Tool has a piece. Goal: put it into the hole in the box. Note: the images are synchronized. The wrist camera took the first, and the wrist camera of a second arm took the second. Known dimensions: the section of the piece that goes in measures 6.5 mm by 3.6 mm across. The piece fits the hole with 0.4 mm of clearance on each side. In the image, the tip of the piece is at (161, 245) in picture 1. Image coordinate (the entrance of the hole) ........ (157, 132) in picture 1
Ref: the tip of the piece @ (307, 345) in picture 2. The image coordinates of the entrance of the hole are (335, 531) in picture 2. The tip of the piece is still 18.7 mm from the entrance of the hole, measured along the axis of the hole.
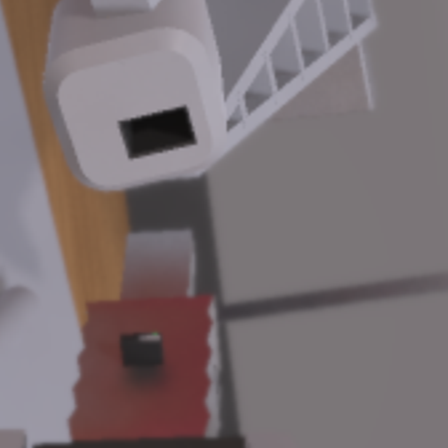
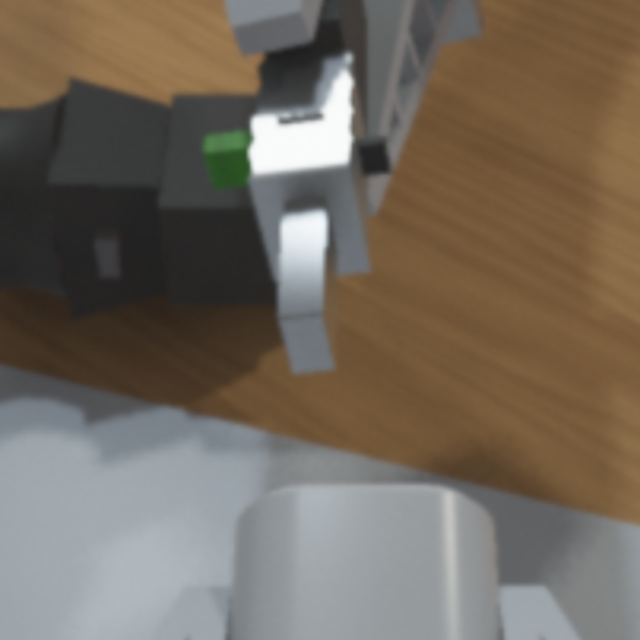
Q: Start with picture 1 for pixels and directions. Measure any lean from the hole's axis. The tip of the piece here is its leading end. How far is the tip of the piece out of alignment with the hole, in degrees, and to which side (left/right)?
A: 3 degrees, right
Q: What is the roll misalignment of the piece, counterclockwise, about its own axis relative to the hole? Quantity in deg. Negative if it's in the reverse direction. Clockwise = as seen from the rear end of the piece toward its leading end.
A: -9
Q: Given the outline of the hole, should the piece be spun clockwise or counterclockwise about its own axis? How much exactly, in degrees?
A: counterclockwise, 9 deg
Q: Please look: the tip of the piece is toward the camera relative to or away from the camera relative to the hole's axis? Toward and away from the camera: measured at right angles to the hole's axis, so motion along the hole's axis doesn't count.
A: away
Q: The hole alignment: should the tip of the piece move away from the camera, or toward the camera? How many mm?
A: toward, 2.5 mm
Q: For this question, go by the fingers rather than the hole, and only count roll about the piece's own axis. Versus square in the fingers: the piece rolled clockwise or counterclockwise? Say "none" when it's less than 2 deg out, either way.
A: counterclockwise
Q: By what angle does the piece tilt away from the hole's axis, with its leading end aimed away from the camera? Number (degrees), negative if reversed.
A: -1
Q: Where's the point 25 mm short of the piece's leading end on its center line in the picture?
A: (147, 411)
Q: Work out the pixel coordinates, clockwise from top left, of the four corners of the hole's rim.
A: (121, 123), (184, 108), (193, 141), (131, 156)
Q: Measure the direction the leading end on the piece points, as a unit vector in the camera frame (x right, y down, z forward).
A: [0.09, -0.62, 0.78]
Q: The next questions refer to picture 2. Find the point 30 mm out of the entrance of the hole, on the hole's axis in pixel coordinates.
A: (339, 243)
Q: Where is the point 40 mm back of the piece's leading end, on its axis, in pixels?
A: (316, 56)
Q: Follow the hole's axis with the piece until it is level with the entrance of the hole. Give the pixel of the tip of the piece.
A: (301, 534)
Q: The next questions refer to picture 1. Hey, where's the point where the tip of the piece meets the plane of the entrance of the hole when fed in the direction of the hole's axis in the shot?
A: (160, 152)
